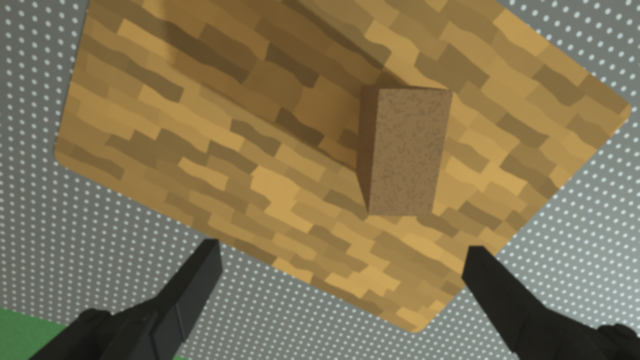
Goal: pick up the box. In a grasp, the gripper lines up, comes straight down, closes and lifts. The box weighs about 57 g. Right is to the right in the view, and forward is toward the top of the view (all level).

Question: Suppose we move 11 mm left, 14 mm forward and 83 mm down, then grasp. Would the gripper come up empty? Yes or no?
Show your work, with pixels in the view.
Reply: Open fingertips: (244, 168) and (398, 171)
Their height above the table: 45 mm
Way in: a finger hits the box at (415, 176).
Answer: Yes

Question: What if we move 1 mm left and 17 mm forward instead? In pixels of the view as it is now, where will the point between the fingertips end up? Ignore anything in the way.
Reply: (340, 226)
